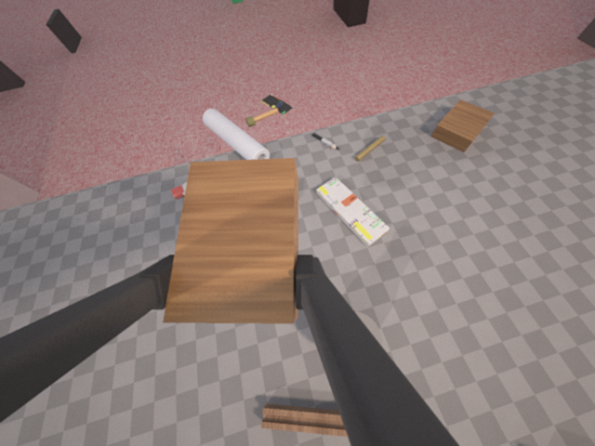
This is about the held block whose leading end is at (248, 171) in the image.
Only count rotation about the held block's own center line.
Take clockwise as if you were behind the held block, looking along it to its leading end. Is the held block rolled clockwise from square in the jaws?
no
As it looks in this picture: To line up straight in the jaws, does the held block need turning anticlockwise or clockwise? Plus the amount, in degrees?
clockwise, 4°
